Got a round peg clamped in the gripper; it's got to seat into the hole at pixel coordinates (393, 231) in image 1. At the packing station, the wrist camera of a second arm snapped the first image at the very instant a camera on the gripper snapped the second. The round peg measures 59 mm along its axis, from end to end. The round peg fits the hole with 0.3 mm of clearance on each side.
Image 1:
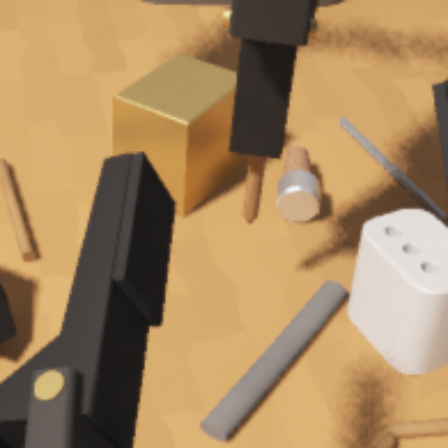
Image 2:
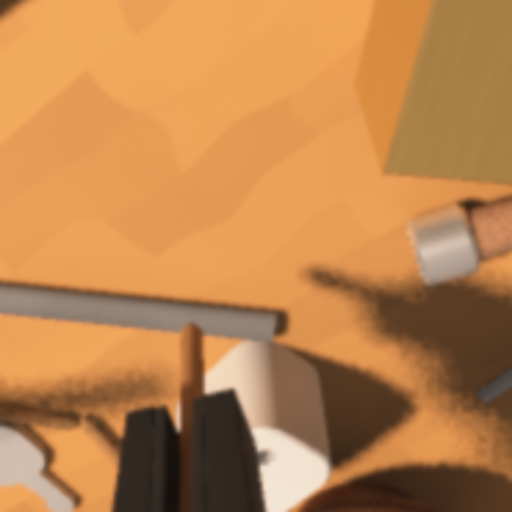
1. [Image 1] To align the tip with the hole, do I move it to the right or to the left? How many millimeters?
42.0 mm right
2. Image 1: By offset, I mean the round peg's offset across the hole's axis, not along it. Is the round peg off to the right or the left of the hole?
It's off to the left.
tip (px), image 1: (249, 222)
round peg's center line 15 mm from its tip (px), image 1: (255, 180)
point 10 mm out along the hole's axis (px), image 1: (398, 203)
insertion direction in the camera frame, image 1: [-0.05, 0.87, 0.48]
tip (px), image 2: (192, 324)
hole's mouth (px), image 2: (266, 458)
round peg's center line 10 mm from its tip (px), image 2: (192, 357)
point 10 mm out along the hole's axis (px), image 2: (268, 491)
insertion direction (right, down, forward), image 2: [0.09, -0.65, 0.75]
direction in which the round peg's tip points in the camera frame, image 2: [0.07, -0.67, 0.74]
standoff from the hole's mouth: 0.2 mm
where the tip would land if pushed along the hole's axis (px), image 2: (192, 324)
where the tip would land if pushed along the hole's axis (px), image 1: (249, 223)
